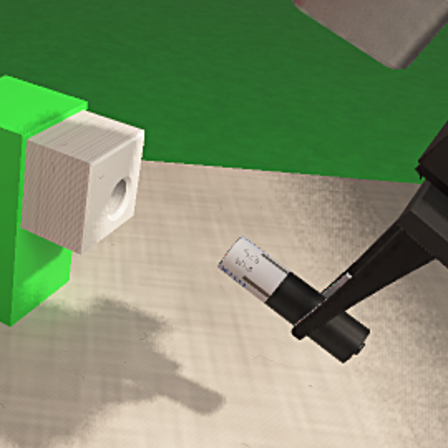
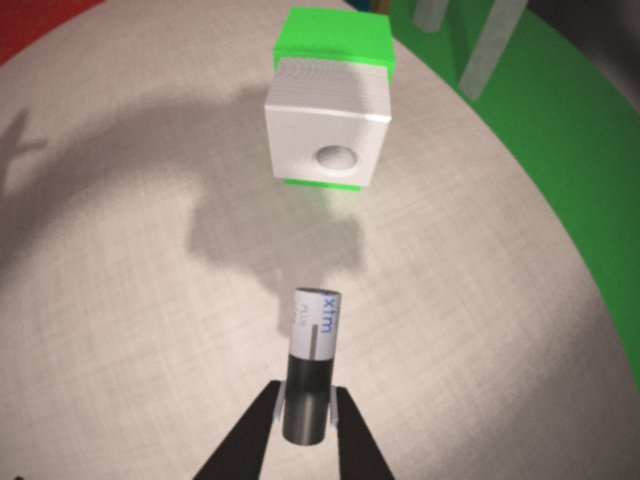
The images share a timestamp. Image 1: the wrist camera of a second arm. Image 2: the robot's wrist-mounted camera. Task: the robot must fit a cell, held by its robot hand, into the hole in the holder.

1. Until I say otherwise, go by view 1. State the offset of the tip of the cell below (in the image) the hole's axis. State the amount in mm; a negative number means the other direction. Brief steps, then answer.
Tip at (229, 251), hole at (120, 198)
Gap along the axis ≈ 46.0 mm
Pushed straight in, it lands at (116, 206)
Its miss has a component of 7.8 px down in the image
Scale that way ≈ 2.6 px/mm
Offset = 7.8 / 2.6 = 3.0 mm
So: 3.0
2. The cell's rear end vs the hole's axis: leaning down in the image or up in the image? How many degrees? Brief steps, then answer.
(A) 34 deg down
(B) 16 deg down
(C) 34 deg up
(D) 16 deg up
Tip at (229, 251)
50 mm back along its center line: (357, 347)
If it were straight, that would be at (378, 311)
The difference has a component of 42.5 px down in the image
At about 3.1 px/mm, that's 42.5 / 3.1 = 13.7 mm
Its rear end leans asin(13.7 / 50) = 16° that way, so its tip points up in the image
So: B
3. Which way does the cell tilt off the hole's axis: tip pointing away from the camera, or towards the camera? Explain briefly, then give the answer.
If it were straight, the cell would be seen about 75° from end-on
It's seen about 86° from end-on
Its rear end leans 86 - 75 = 11° away from the camera, so its tip points towards the camera
So: towards
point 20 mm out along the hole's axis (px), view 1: (166, 217)
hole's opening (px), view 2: (336, 162)
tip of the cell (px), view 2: (318, 290)
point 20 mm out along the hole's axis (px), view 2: (332, 210)
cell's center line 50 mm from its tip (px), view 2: (303, 435)
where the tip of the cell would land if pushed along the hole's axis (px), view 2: (330, 165)
